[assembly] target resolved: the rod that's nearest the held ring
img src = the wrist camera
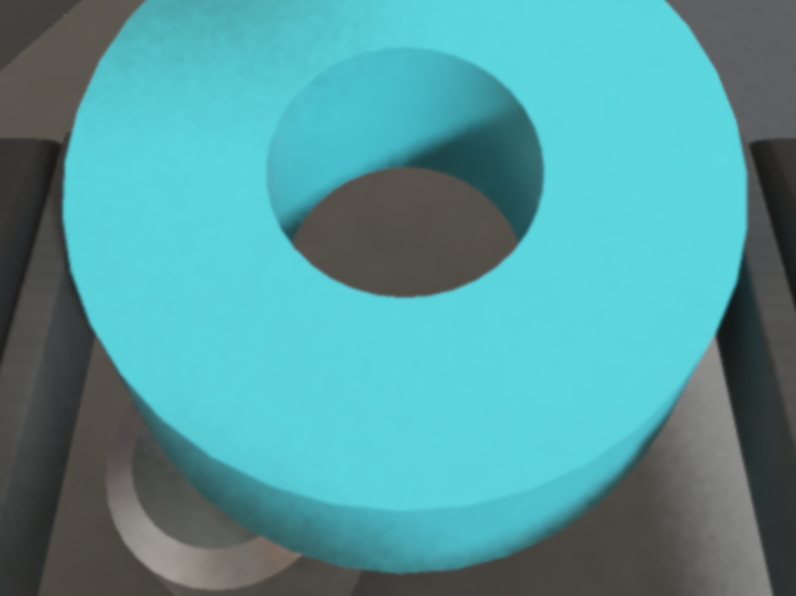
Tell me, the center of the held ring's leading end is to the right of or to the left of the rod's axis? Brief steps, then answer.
Leading end at [405, 274], rod at [218, 459]
Gap along the axis ≈ 0.9 mm
Pushed straight on, it lands at [405, 279]
Its miss has a component of 231.0 px to the right
Scale that way ≈ 15.85 px/mm
Offset = 231.0 / 15.85 = 14.6 mm
=> right

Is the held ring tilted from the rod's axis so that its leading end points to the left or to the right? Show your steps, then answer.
Leading end at [405, 274]
10 mm back along its center line: [405, 210]
If it were straight, that would be at [398, 212]
The difference has a component of 7.0 px to the right
At about 16.99 px/mm, that's 7.0 / 16.99 = 0.4 mm
Its back end leans asin(0.4 / 10) = 2° that way, so its leading end points to the left
=> left

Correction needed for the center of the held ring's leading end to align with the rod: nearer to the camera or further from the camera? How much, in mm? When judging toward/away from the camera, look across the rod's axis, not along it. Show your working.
Leading end at [405, 274], rod at [218, 459]
Gap along the axis ≈ 0.9 mm
Pushed straight on, it lands at [405, 279]
Its miss has a component of 113.8 px further from the camera
Scale that way ≈ 15.1 px/mm
Offset = 113.8 / 15.1 = 7.5 mm
=> nearer, 7.5 mm

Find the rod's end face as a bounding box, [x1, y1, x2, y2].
[132, 374, 305, 548]

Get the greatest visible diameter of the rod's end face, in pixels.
180 px

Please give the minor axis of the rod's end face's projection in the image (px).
167 px

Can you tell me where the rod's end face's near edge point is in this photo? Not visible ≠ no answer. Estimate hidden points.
[241, 544]

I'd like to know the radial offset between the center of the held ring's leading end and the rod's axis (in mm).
16.4 mm
